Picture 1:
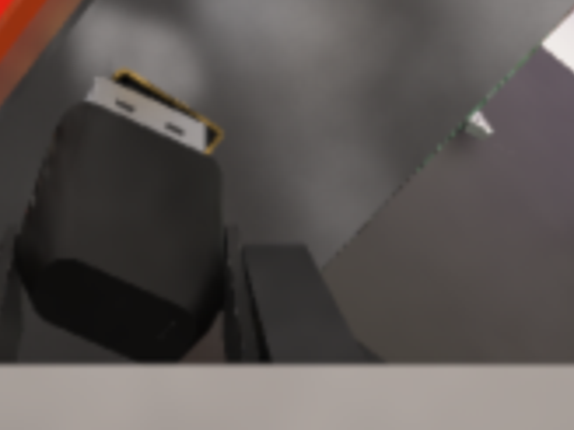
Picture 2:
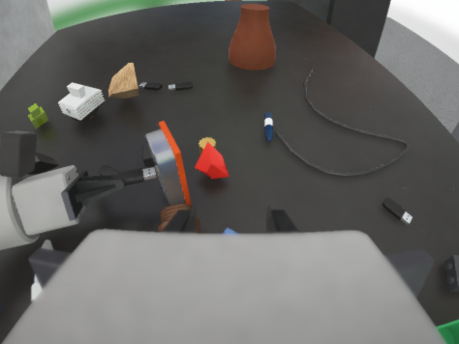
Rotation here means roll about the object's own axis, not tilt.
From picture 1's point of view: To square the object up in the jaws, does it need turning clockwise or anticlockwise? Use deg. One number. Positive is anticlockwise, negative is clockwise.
25
